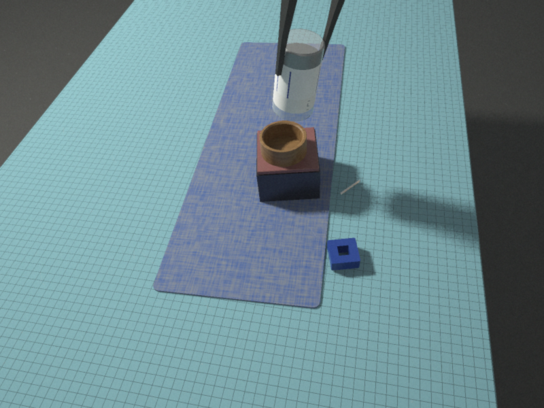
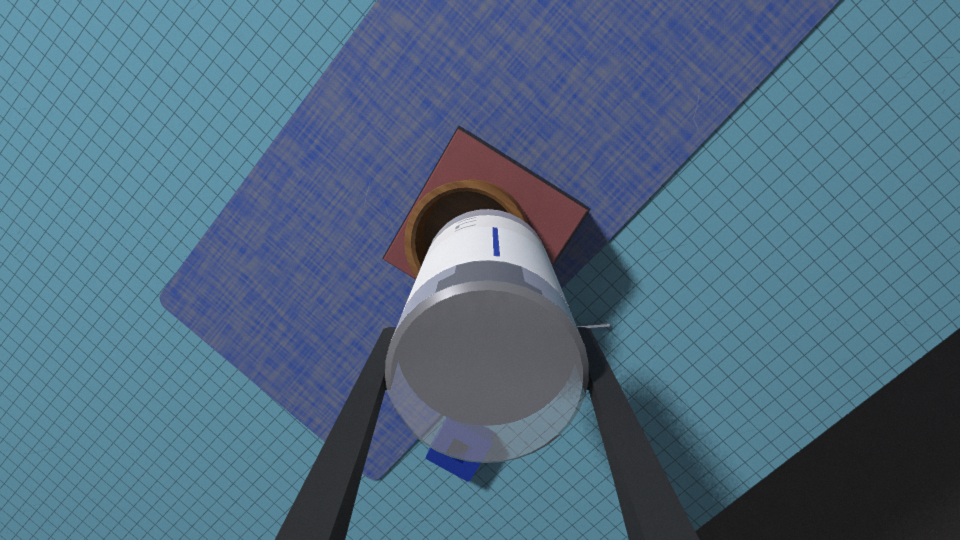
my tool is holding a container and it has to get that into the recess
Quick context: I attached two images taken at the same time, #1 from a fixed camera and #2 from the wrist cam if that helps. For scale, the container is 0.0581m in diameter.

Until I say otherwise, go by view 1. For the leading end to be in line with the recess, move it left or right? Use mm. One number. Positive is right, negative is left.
-16.3
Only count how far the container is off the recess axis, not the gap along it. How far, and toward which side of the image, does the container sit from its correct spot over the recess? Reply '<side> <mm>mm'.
right 16.3mm
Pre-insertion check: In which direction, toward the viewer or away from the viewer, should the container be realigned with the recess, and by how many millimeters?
Toward the viewer, 4.3 mm
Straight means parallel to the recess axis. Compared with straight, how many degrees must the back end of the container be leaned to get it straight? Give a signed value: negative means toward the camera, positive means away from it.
+3°
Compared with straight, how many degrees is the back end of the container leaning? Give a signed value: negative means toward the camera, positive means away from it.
-3°
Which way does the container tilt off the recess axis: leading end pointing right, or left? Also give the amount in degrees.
8° left
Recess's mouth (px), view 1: (282, 135)
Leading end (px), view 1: (292, 108)
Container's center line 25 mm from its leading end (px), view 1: (294, 94)
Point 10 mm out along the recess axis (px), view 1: (282, 130)
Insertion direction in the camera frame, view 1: [0.07, 0.64, 0.76]
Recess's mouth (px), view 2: (465, 244)
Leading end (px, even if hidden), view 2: (486, 268)
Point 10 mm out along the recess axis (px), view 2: (463, 247)
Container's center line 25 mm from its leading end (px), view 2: (486, 285)
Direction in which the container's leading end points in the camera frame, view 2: [0.00, -0.31, 0.95]
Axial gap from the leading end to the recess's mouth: 45.7 mm
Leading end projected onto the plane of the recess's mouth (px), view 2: (494, 253)
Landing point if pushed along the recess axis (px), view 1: (293, 133)
